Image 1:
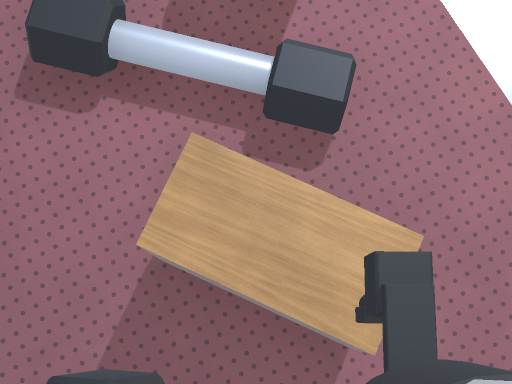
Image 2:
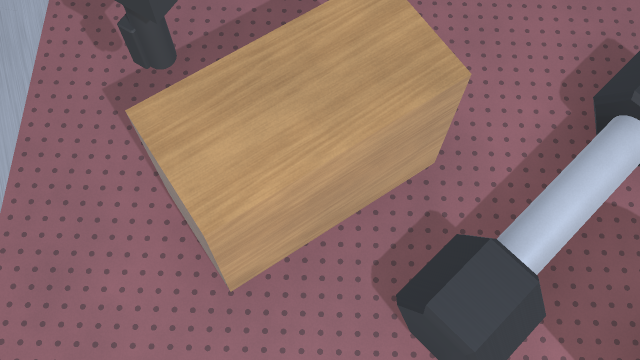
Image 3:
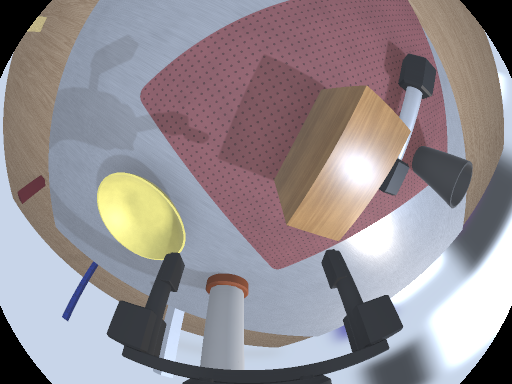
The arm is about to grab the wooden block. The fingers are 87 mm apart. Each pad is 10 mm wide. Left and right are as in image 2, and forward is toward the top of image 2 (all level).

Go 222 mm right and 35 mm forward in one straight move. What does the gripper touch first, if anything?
Nothing
